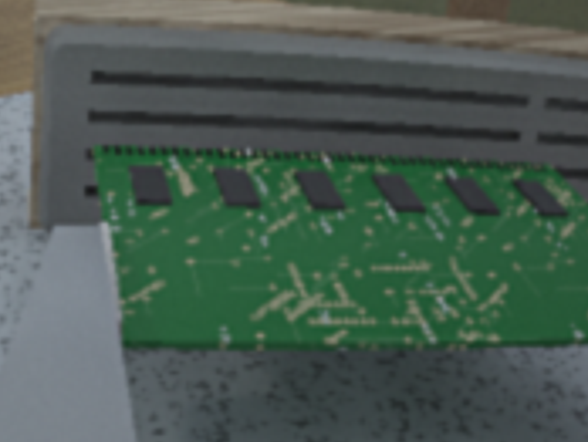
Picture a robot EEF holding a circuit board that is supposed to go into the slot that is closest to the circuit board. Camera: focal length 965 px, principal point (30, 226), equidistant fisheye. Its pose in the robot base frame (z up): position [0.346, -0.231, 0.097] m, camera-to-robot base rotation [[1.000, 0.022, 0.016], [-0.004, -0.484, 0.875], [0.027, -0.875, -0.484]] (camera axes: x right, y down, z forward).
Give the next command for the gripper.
It's lined up and straight, so push it straight in.
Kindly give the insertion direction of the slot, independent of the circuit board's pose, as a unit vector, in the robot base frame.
[0.00, 1.00, 0.00]
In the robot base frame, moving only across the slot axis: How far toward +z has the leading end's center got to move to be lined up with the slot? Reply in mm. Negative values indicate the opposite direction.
0.0
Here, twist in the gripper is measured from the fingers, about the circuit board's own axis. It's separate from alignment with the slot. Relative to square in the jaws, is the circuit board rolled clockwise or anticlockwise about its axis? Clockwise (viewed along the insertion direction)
clockwise
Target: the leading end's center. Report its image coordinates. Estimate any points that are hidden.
(338, 156)
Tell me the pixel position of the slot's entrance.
(319, 125)
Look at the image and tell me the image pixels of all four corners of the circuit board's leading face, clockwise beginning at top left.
(106, 144), (539, 162), (537, 170), (105, 152)
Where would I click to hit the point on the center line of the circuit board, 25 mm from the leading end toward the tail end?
(381, 224)
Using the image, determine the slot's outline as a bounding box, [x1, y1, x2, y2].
[94, 110, 516, 142]
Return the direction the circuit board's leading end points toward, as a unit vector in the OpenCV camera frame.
[0.00, -0.49, 0.87]
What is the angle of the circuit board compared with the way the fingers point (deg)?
0.3
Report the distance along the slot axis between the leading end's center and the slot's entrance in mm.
14.4 mm
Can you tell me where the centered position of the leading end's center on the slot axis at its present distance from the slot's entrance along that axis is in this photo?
(340, 157)
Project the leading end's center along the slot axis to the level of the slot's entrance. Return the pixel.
(317, 125)
